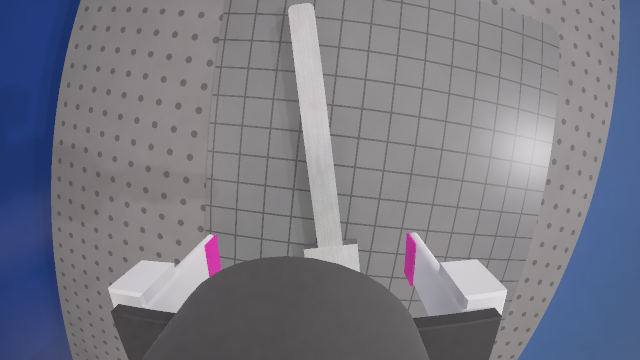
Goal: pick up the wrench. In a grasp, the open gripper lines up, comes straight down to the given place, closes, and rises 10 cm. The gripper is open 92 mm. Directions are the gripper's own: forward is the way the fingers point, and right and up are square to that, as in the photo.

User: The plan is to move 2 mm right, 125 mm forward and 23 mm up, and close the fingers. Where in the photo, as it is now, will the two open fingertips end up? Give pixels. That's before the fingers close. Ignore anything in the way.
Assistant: (267, 170) and (375, 168)

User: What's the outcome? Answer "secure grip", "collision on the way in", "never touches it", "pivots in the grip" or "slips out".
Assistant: secure grip
